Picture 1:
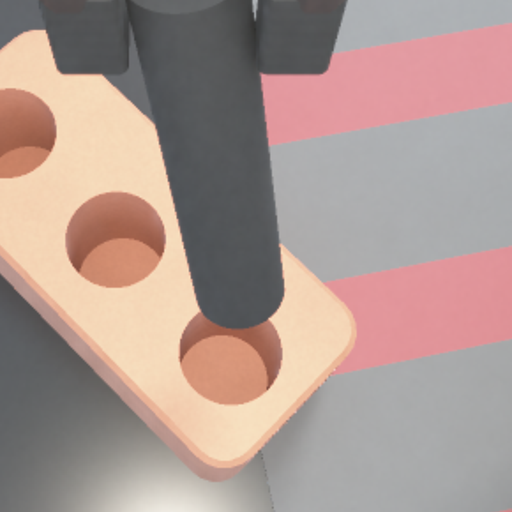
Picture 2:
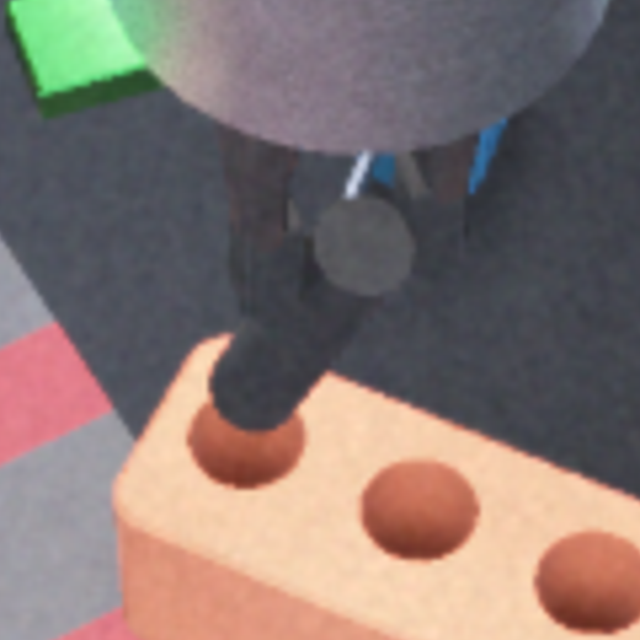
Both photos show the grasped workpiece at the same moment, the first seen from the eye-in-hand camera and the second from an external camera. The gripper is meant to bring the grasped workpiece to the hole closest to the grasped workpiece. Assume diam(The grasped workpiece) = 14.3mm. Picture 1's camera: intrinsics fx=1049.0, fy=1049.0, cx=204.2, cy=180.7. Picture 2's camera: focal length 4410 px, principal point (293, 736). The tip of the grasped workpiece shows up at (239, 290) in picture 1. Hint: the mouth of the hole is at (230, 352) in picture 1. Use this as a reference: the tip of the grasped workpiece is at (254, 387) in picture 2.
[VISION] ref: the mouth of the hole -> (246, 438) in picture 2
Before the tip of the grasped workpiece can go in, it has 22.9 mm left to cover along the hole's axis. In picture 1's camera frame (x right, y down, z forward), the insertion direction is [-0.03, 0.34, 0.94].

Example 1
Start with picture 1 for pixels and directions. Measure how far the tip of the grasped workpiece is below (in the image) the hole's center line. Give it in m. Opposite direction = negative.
-0.0057

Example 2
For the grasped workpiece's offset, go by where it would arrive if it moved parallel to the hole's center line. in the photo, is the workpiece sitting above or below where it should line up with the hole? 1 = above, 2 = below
1

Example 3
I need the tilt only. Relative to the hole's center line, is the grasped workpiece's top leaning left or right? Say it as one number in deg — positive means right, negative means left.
-9

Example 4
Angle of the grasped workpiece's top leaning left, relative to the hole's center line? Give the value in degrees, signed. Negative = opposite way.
9

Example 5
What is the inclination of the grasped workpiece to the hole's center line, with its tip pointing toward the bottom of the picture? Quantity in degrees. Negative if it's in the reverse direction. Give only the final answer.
19

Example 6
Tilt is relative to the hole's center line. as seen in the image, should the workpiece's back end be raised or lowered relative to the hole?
it should be lowered.
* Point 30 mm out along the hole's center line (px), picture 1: (241, 316)
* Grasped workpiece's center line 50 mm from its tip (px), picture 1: (201, 68)
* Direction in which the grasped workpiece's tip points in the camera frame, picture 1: [0.12, 0.62, 0.77]
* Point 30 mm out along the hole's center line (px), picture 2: (243, 329)
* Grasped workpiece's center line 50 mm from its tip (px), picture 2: (336, 281)
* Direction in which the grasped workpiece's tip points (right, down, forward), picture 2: [-0.24, 0.22, 0.95]
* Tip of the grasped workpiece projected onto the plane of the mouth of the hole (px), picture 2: (256, 468)
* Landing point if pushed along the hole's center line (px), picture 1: (231, 320)
